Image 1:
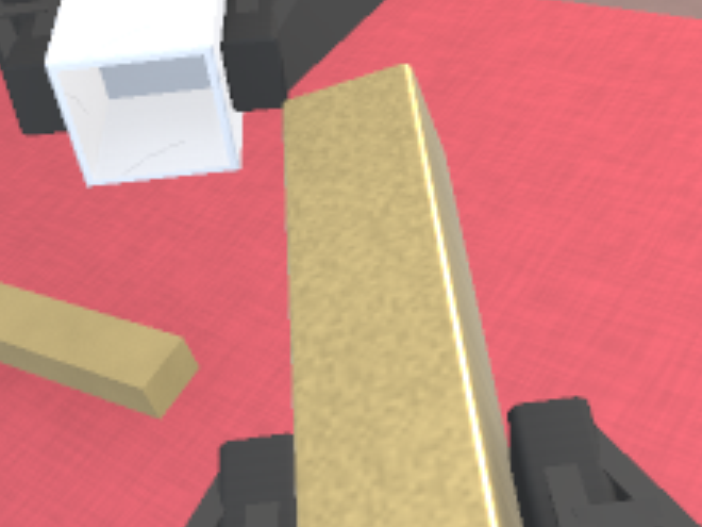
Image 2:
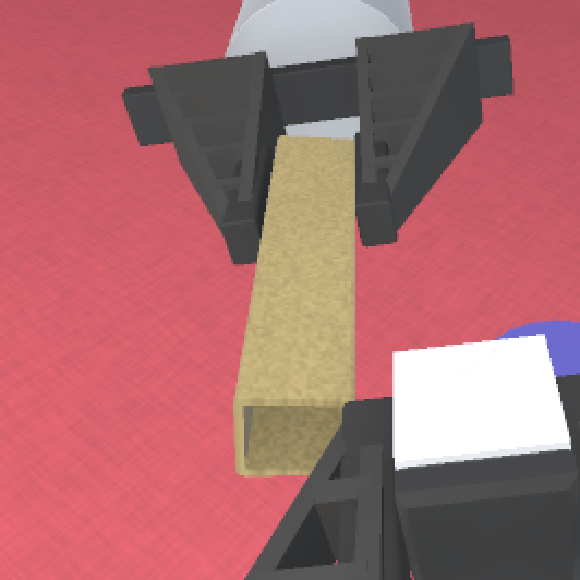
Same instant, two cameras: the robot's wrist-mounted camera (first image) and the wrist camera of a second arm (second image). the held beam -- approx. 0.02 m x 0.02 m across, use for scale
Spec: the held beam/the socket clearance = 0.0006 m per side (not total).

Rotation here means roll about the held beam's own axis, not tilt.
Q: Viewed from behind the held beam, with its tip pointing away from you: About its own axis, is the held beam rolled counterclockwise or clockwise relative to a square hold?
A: Counterclockwise
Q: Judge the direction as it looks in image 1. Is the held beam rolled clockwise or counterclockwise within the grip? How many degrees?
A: Counterclockwise, 13°
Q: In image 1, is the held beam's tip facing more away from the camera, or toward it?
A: Away
